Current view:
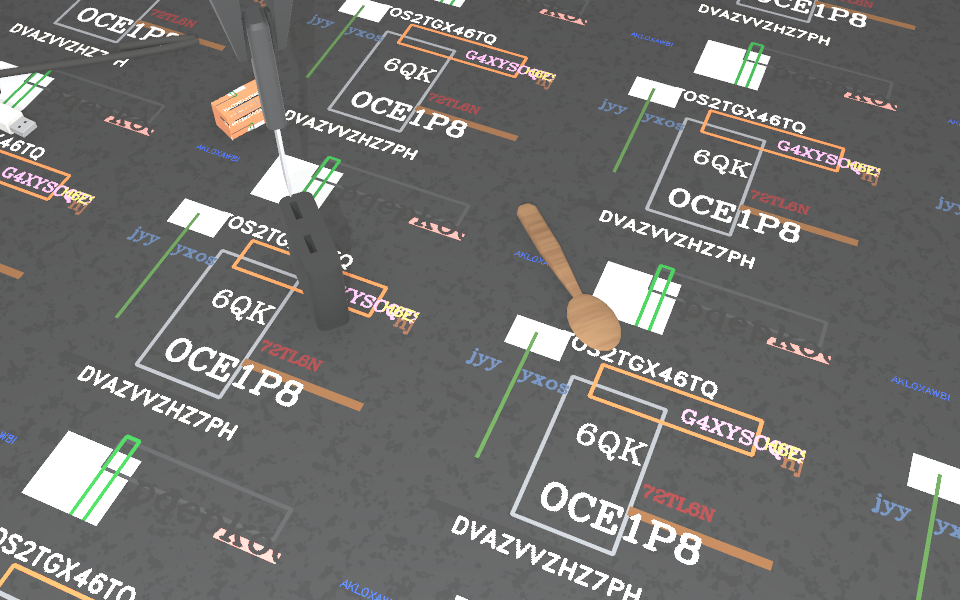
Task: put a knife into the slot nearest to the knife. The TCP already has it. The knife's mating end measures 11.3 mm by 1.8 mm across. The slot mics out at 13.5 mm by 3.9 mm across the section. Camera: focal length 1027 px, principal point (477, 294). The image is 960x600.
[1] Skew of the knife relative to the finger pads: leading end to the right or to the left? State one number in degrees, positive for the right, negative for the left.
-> 0

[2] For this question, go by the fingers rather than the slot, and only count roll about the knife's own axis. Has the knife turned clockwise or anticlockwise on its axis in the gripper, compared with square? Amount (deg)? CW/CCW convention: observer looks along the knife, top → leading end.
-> 7 deg clockwise

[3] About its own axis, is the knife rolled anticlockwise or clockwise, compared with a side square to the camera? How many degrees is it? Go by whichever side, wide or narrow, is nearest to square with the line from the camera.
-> 6 deg anticlockwise

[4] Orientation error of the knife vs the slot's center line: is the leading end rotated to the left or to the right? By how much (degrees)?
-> 0 deg

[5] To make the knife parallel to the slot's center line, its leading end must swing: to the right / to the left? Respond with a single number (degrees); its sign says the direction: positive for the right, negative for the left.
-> 0

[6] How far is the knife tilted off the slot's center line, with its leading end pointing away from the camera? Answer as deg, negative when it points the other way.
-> 0

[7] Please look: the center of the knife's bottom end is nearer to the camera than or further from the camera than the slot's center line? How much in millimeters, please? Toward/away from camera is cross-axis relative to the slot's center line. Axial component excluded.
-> 3 mm nearer

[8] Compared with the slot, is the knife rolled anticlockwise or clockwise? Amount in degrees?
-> 3 deg clockwise

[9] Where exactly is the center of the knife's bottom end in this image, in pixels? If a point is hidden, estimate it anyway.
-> (289, 192)

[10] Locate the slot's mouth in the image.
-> (296, 210)

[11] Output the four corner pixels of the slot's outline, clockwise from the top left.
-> (289, 203), (296, 201), (303, 217), (296, 219)

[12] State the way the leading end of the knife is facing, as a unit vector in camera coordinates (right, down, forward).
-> [-0.01, 0.61, 0.80]

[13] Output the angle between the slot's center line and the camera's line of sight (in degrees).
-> 43

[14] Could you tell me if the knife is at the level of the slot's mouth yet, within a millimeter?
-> no

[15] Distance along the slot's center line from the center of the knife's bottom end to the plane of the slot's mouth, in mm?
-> 18 mm

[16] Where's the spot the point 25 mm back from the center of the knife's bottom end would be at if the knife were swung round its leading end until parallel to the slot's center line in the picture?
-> (283, 159)

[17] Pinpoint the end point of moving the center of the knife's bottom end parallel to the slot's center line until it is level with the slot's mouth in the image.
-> (293, 215)
